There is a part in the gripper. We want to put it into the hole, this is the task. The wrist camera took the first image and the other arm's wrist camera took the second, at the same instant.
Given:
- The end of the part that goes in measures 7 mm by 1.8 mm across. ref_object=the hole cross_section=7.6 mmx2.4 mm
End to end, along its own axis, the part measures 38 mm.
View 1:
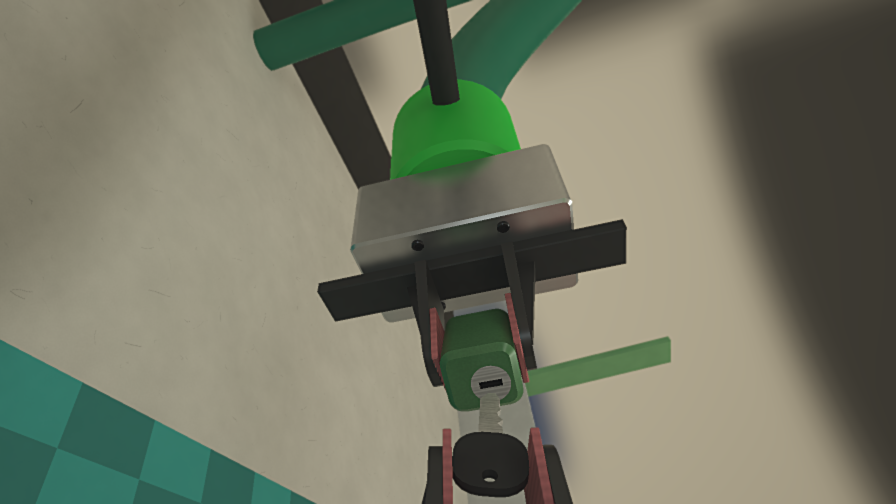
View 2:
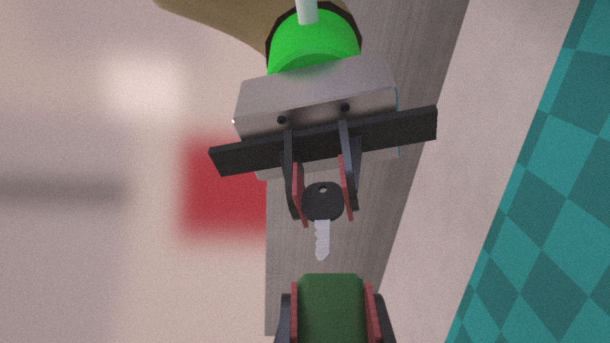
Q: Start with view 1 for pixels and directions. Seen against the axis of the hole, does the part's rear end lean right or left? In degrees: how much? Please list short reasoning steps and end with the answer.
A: Tip at (491, 395)
30 mm back along its center line: (489, 467)
If it were straight, that would be at (495, 458)
The difference has a component of 5.6 px left
At about 3.97 px/mm, that's 5.6 / 3.97 = 1.4 mm
Its rear end leans asin(1.4 / 30) = 3° that way, so its tip points right
So: left, 3 deg

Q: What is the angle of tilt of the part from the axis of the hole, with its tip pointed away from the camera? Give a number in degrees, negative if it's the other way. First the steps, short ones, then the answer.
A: If it were straight, the part would be seen about 31° from end-on
It's seen about 36° from end-on
Its rear end leans 36 - 31 = 5° away from the camera, so its tip points toward the camera
So: -5

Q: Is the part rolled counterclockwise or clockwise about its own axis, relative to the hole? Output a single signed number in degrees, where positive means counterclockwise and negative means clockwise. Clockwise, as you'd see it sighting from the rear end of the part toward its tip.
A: -13
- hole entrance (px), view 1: (490, 383)
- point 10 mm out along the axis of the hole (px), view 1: (491, 400)
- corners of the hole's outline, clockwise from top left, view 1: (478, 382), (501, 378), (503, 385), (480, 389)
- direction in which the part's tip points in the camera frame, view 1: [0.11, -0.37, 0.92]
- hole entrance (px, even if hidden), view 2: (321, 278)
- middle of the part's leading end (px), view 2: (321, 261)
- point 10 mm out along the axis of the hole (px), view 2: (321, 254)
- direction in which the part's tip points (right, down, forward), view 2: [-0.06, 0.84, -0.53]
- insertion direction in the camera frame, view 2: [0.00, 0.89, -0.46]
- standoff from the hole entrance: 7.2 mm
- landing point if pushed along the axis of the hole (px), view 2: (321, 278)
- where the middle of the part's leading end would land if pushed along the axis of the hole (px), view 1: (491, 383)
